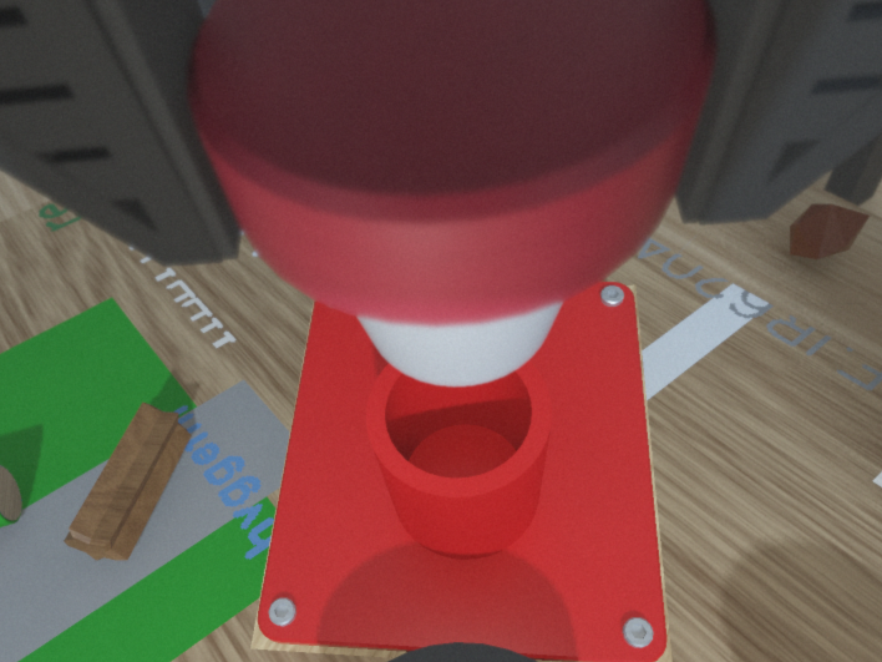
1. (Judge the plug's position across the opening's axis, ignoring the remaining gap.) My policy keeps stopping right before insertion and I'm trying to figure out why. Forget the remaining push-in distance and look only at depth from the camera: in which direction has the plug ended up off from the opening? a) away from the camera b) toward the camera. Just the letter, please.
b
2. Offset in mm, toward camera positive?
12 mm
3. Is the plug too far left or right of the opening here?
right
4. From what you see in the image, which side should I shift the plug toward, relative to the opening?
The left
